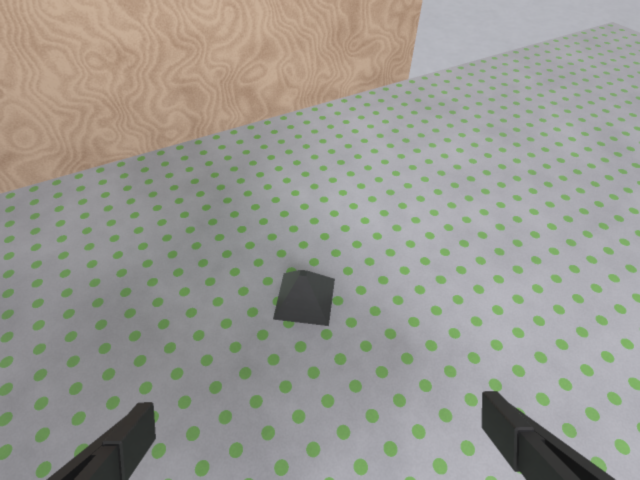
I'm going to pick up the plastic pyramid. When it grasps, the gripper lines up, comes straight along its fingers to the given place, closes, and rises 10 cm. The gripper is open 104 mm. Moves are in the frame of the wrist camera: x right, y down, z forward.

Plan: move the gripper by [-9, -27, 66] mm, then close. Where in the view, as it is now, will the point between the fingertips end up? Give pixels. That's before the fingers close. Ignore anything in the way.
[300, 298]

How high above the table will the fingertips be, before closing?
12 mm

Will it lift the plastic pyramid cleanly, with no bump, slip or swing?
No

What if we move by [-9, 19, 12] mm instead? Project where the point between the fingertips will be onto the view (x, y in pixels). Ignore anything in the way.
[294, 452]

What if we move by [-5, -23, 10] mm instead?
[303, 334]

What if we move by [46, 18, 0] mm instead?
[464, 471]

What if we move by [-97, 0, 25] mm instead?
[66, 385]

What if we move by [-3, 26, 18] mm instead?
[312, 462]

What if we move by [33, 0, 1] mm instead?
[422, 413]

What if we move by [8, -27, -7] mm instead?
[347, 334]

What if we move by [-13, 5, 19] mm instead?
[285, 404]
